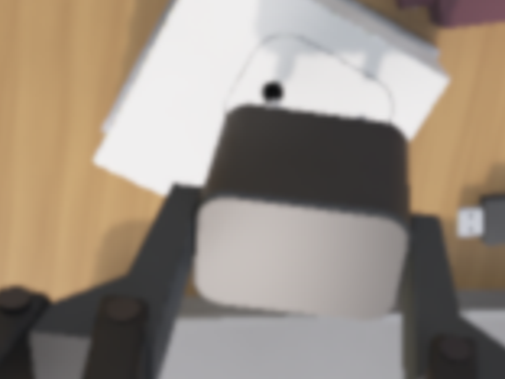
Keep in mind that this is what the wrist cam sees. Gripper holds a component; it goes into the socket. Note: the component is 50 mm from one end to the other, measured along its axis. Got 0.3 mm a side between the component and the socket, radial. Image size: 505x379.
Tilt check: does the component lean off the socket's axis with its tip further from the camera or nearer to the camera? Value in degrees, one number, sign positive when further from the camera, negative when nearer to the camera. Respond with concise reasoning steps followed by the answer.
Tip at [318, 114]
30 mm back along its center line: [308, 195]
If it were straight, that would be at [327, 166]
The difference has a component of 27.5 px further from the camera
At about 4.79 px/mm, that's 27.5 / 4.79 = 5.7 mm
Its tail end leans asin(5.7 / 30) = 11° that way, so its tip points nearer to the camera
Answer: -11
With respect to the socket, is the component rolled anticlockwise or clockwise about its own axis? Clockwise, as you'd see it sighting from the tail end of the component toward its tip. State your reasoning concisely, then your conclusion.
Across its tip, its midline runs from [266, 107] to [370, 121]
Matched to the socket, that would run from [272, 90] to [362, 138]
So it's rolled about 24° anticlockwise
Answer: anticlockwise
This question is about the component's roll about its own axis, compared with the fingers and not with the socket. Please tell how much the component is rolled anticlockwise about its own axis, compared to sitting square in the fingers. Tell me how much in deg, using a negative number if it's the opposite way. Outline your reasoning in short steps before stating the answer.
Across its tip, its midline runs from [266, 107] to [370, 121]
Square in the fingers, that would run from [266, 107] to [370, 121]
So it's rolled about 0°
Answer: 0
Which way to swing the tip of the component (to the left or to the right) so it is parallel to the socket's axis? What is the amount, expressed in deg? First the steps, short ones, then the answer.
Tip at [318, 114]
30 mm back along its center line: [308, 195]
If it were straight, that would be at [327, 166]
The difference has a component of 23.3 px to the left
At about 5.24 px/mm, that's 23.3 / 5.24 = 4.4 mm
Its tail end leans asin(4.4 / 30) = 8° that way, so its tip points to the right
Answer: left, 8°
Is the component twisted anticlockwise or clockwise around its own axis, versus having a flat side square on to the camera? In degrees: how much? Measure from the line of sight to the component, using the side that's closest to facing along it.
0°
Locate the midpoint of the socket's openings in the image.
[309, 111]
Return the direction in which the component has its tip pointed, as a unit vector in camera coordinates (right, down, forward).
[0.03, -0.57, 0.82]
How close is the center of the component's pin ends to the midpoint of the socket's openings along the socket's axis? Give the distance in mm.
6.1 mm
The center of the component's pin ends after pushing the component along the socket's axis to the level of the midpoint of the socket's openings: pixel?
[317, 105]
